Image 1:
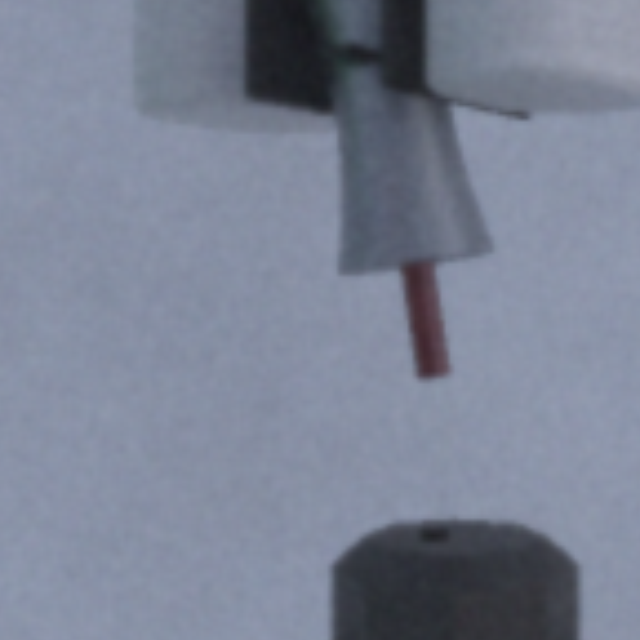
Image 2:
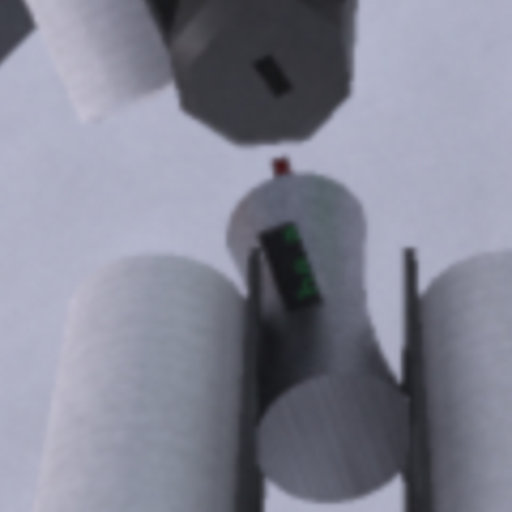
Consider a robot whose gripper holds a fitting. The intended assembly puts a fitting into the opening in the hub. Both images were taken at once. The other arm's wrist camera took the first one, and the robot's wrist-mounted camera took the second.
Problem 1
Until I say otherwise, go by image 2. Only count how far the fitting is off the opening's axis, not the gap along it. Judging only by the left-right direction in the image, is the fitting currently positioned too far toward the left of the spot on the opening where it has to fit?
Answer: No
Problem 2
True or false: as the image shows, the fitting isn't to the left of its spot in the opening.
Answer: True
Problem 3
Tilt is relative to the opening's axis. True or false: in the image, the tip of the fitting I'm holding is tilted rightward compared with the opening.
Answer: False
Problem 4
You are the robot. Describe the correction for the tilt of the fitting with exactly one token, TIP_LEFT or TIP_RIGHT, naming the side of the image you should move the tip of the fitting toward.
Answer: TIP_RIGHT
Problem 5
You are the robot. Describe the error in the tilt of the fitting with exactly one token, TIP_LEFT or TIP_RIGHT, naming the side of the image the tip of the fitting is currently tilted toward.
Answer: TIP_LEFT
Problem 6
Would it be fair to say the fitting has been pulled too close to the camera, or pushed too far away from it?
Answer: pushed
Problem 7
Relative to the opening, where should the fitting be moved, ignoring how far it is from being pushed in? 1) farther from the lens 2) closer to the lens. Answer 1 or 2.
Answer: 2
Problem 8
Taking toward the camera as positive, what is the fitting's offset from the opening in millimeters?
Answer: -2.9 mm
